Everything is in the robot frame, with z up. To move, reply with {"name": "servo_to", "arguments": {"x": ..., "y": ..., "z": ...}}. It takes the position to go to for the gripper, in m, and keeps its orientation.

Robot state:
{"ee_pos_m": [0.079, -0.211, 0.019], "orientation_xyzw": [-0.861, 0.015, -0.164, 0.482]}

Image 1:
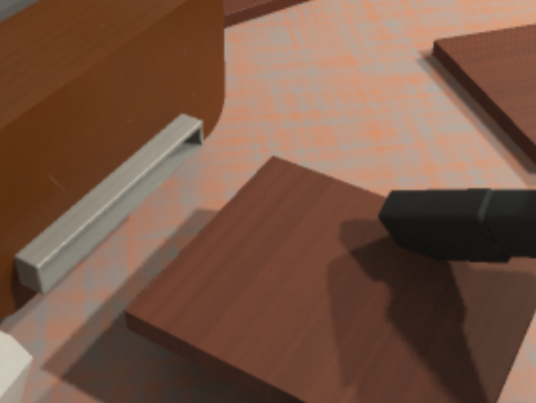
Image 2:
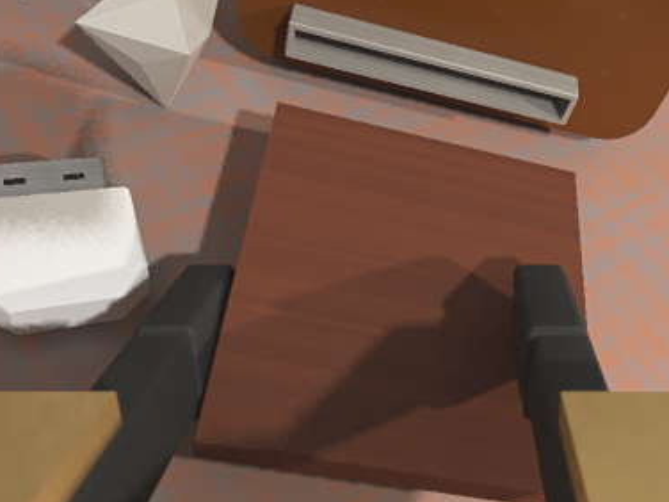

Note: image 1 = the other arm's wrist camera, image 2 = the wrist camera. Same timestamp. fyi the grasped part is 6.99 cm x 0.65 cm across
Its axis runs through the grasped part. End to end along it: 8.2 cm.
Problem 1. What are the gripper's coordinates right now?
[0.079, -0.211, 0.019]
